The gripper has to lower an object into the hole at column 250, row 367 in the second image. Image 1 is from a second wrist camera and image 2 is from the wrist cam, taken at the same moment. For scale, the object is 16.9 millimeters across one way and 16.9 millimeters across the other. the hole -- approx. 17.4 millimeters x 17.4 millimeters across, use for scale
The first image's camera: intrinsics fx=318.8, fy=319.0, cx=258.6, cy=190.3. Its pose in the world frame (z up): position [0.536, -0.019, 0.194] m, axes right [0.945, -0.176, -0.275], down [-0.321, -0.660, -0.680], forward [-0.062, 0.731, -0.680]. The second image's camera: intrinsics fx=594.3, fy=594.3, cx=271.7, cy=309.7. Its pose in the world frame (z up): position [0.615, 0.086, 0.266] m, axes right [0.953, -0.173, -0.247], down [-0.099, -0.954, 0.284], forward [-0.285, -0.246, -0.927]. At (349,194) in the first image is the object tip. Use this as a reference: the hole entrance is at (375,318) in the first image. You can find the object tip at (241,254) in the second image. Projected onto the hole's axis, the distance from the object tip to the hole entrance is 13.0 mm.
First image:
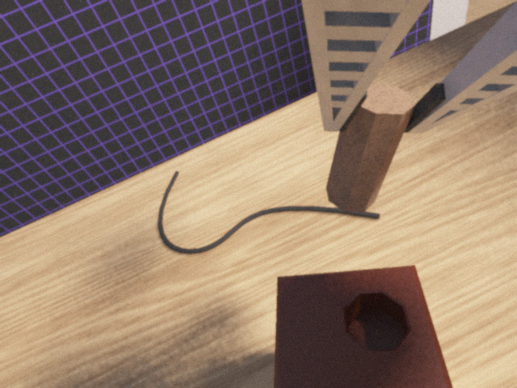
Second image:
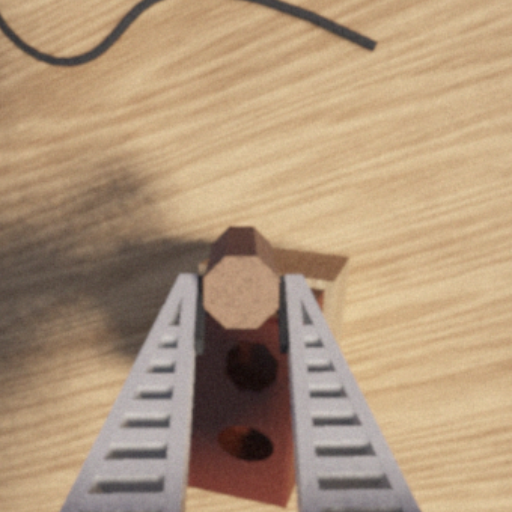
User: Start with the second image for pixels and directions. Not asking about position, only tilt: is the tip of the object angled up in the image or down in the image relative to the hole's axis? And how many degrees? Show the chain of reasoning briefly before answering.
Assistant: Tip at (241,254)
30 mm back along its center line: (241,282)
If it were straight, that would be at (205,279)
The difference has a component of 1.7 px down in the image
At about 4.01 px/mm, that's 1.7 / 4.01 = 0.4 mm
Its rear end leans asin(0.4 / 30) = 1° that way, so its tip points up in the image
Final answer: 1° up
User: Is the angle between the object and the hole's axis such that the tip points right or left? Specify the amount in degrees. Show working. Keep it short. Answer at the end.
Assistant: Tip at (241,254)
30 mm back along its center line: (241,282)
If it were straight, that would be at (205,279)
The difference has a component of 34.7 px right
At about 3.93 px/mm, that's 34.7 / 3.93 = 8.8 mm
Its rear end leans asin(8.8 / 30) = 17° that way, so its tip points left
Final answer: 17° left
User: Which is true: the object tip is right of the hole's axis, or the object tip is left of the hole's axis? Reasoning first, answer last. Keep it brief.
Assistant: Tip at (241,254), hole at (250,367)
Gap along the axis ≈ 13.0 mm
Pushed straight in, it lands at (253,246)
Its miss has a component of 4.6 px right
Scale that way ≈ 3.01 px/mm
Offset = 4.6 / 3.01 = 1.5 mm
Final answer: Right
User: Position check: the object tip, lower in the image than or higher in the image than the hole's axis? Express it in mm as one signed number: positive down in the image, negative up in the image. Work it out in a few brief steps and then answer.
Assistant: Tip at (241,254), hole at (250,367)
Gap along the axis ≈ 13.0 mm
Pushed straight in, it lands at (253,246)
Its miss has a component of 121.5 px up in the image
Scale that way ≈ 2.99 px/mm
Offset = 121.5 / 2.99 = 40.6 mm
Final answer: -40.6
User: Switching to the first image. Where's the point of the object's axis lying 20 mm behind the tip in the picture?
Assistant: (363,152)
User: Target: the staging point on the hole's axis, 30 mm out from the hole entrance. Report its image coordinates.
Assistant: (372,268)
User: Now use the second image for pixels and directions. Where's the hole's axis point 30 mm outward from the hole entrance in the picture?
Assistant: (220,407)
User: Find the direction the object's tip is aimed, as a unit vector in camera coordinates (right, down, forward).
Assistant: [-0.05, -0.31, 0.95]
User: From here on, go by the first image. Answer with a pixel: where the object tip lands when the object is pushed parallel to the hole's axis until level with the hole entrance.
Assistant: (352,216)
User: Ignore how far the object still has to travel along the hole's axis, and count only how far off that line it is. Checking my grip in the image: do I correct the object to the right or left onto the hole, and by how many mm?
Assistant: Right, 4.2 mm
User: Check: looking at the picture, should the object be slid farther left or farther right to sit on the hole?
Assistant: Farther right
